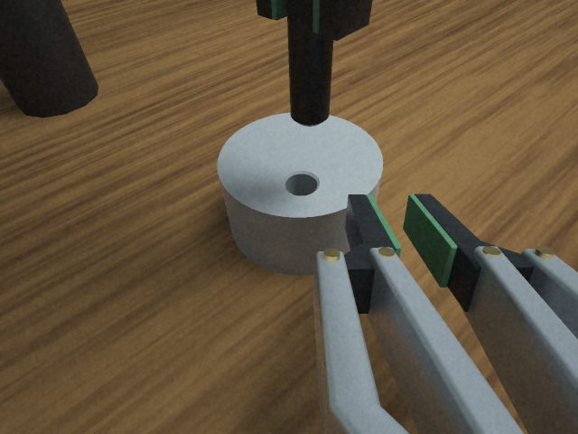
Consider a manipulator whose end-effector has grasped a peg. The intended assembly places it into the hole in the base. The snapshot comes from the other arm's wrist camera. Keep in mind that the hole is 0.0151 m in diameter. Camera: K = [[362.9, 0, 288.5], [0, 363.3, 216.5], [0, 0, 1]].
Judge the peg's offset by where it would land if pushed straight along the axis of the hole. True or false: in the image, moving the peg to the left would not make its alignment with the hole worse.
True
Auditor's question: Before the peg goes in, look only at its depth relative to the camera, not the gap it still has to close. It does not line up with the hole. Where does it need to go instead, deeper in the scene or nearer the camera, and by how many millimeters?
Deeper in the scene, 2 mm
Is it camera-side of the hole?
Yes.
